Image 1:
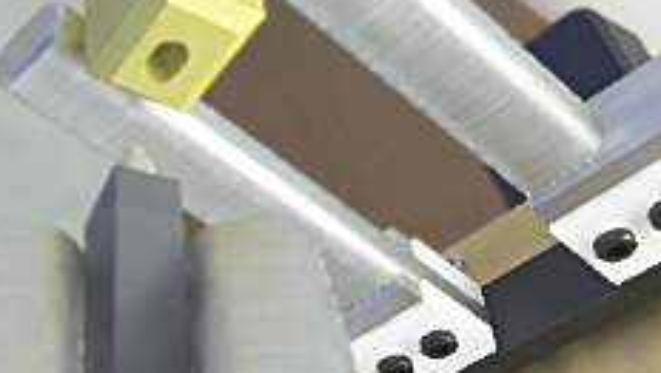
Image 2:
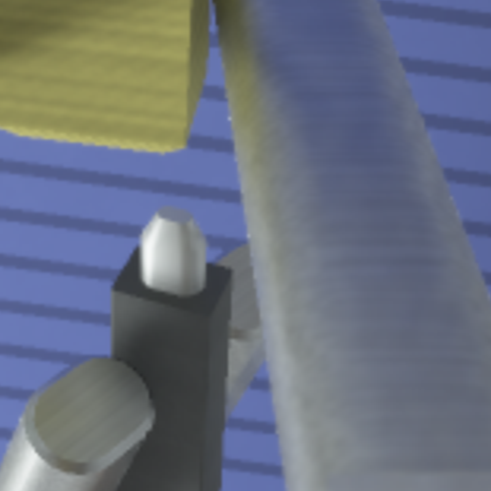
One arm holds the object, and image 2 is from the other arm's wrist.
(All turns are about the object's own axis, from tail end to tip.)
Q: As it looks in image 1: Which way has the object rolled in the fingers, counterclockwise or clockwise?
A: Clockwise
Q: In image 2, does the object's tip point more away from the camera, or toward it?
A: Toward
